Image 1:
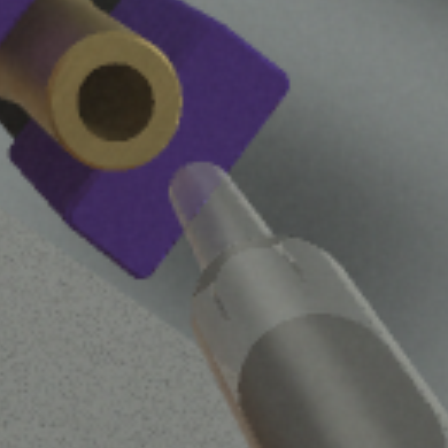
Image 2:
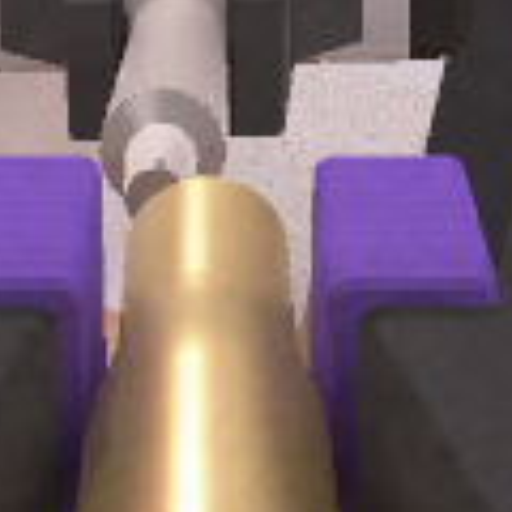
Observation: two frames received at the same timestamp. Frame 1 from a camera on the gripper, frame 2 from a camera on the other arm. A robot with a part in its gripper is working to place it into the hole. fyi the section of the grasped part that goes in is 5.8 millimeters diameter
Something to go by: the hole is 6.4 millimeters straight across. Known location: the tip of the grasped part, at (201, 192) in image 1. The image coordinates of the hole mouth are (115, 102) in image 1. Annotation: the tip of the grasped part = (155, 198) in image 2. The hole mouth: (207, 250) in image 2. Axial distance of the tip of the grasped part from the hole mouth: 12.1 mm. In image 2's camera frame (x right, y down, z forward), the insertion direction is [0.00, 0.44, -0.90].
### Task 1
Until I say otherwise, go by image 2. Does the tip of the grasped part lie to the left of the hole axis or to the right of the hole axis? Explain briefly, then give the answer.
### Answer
Tip at (155, 198), hole at (207, 250)
Gap along the axis ≈ 12.1 mm
Pushed straight in, it lands at (151, 267)
Its miss has a component of 55.0 px left
Scale that way ≈ 14.44 px/mm
Offset = 55.0 / 14.44 = 3.8 mm
Final answer: Left

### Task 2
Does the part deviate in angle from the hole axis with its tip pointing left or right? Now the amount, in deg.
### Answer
Left, 1°

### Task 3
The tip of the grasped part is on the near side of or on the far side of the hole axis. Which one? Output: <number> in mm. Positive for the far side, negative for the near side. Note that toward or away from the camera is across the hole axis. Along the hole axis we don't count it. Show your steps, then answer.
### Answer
Image 2: tip at (155, 198), hole at (207, 250)
Image 1: tip at (201, 192), hole at (115, 102)
Let g be the gap along the axis, d the offset away from image 2's camera, and s the offset to the right in image 2
s ≈ -3.8 mm
In image 2 it looks 3.8 mm out along the axis: 0.41 g - 0.91 d - 0.03 s = 3.8
In image 1 it looks 1.2 mm across the axis (down is positive): 1.0 d + 0.04 s = 1.2
Solving: g = 12.0 mm, d = 1.4 mm
Final answer: 1.4

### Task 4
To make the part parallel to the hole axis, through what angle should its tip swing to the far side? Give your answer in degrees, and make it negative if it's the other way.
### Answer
10
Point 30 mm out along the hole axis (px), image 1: (275, 230)
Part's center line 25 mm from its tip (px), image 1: (316, 383)
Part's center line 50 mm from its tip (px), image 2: (173, 81)
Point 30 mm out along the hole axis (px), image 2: (207, 98)
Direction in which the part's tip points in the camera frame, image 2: [-0.01, 0.28, -0.96]
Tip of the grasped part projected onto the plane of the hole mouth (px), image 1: (143, 144)

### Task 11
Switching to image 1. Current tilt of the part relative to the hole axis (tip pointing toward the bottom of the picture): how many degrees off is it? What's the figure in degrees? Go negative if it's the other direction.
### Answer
-7

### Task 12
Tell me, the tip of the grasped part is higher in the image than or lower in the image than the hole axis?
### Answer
Lower

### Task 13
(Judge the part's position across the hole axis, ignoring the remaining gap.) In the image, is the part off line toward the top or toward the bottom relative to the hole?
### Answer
Toward the bottom

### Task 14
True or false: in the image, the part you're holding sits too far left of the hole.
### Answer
False

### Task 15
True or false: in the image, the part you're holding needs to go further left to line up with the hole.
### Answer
True
